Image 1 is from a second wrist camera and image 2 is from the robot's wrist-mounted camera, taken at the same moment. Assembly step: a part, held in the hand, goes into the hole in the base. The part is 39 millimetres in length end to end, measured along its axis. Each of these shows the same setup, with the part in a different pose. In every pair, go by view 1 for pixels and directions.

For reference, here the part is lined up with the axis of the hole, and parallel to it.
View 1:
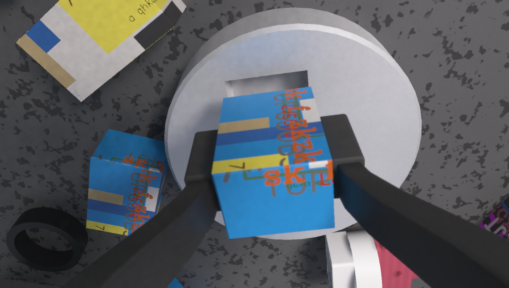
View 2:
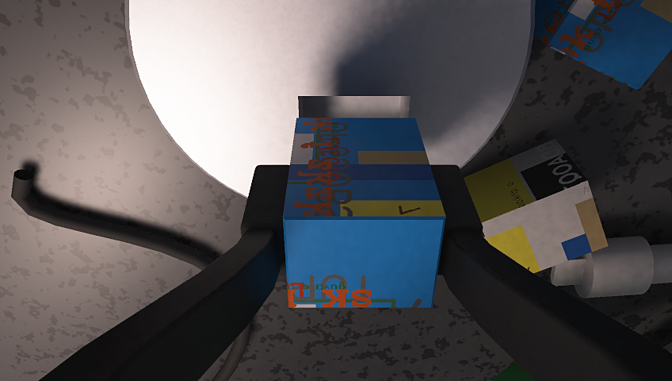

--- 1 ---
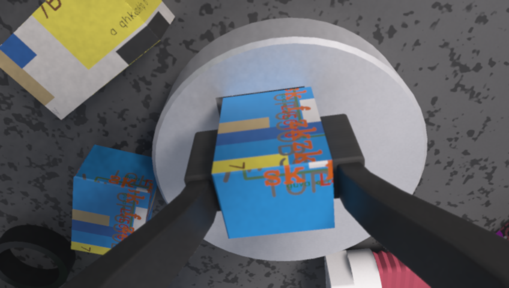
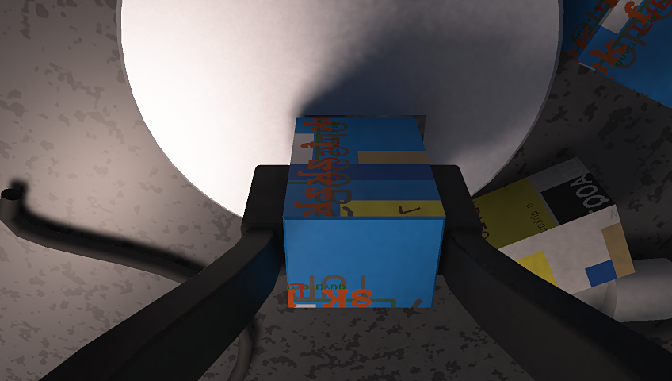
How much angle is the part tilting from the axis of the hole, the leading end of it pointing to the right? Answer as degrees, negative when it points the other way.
0.0
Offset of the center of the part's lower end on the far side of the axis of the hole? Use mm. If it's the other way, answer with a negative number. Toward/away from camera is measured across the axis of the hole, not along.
-0.3

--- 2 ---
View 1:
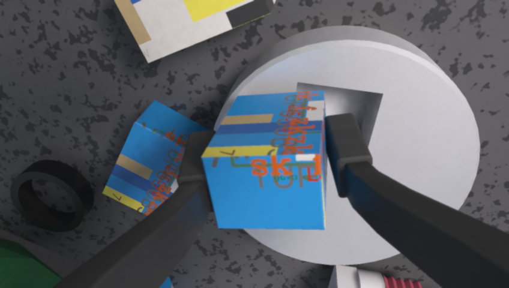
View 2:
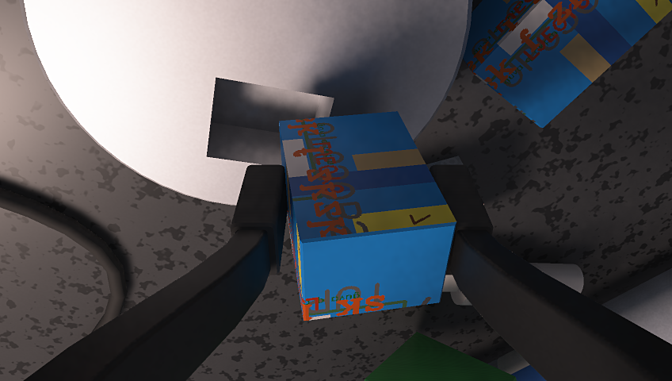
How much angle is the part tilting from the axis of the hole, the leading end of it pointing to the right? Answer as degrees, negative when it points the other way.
3.8
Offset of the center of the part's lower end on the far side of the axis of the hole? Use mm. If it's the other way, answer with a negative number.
-2.2

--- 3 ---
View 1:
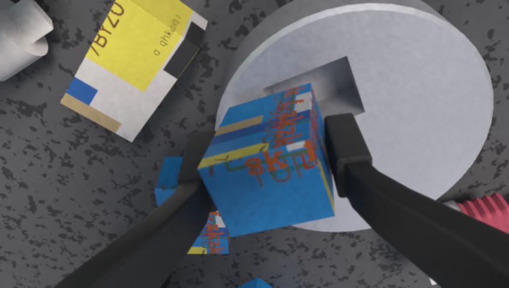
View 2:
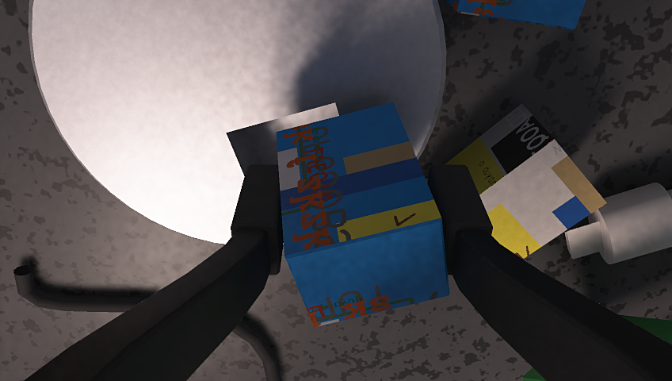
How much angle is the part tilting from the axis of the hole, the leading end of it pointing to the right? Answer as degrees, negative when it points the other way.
5.7
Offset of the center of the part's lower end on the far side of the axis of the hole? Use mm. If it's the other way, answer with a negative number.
3.1
